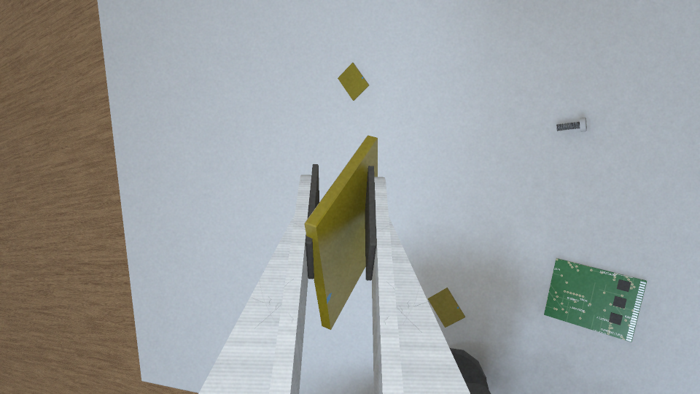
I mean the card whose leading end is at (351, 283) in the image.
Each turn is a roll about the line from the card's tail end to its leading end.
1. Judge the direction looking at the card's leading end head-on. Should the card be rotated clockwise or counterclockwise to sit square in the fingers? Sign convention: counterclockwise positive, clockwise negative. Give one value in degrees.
-25
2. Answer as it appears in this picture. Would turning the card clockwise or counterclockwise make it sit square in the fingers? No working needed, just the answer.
counterclockwise
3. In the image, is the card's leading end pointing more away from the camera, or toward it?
away
